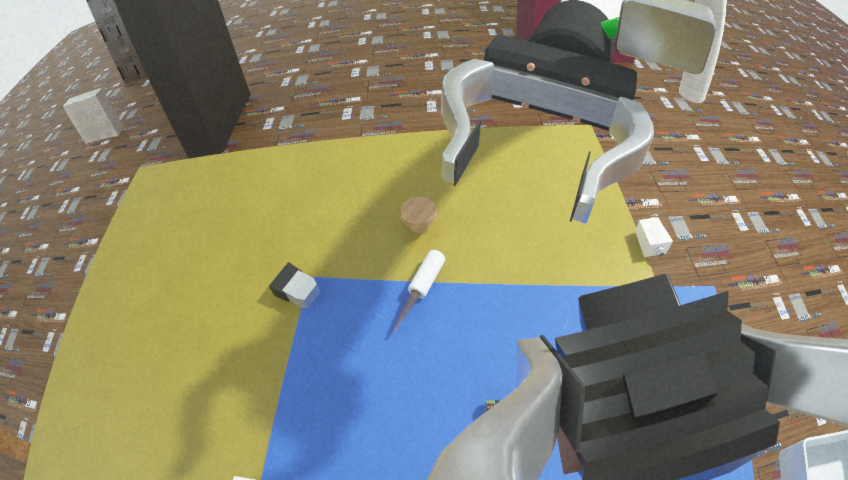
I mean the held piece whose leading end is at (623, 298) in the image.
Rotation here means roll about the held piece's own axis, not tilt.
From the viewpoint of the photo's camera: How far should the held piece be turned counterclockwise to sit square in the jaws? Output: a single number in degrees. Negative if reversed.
-17
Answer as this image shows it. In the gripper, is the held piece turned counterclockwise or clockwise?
Counterclockwise
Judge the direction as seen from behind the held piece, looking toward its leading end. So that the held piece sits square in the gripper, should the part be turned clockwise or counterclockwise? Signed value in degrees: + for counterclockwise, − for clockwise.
-17
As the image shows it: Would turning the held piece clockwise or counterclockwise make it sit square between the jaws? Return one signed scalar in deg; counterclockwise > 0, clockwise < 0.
-17
